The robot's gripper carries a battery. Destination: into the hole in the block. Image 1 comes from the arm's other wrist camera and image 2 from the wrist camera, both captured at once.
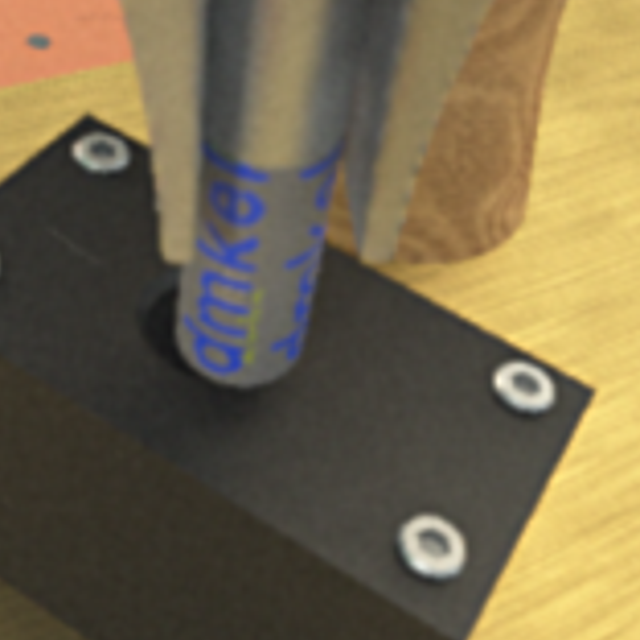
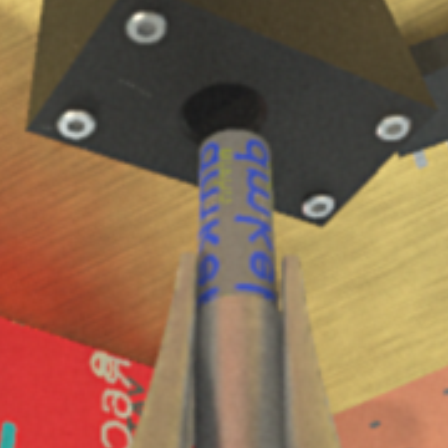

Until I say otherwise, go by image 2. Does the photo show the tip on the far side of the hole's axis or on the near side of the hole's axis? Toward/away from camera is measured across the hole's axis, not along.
far side
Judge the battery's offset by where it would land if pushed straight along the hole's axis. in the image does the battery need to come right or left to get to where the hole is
left
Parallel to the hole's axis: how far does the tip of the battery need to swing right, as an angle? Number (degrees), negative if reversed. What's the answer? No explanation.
-7
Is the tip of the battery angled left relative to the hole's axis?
no
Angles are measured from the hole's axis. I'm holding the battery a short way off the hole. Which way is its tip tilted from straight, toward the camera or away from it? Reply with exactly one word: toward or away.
toward
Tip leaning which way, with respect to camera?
Toward the camera.
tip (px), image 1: (239, 336)
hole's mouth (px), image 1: (213, 321)
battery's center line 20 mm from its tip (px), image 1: (263, 164)
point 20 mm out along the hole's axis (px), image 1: (262, 145)
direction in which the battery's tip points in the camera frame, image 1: [-0.04, 0.66, 0.75]
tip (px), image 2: (234, 150)
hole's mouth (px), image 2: (222, 116)
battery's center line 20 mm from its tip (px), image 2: (237, 279)
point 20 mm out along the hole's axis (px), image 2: (241, 231)
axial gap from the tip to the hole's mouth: 3.0 mm
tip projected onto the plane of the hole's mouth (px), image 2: (232, 135)
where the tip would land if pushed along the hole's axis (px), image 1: (232, 360)
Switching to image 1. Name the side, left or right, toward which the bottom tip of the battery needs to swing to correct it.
left
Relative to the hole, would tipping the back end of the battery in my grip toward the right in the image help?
Yes
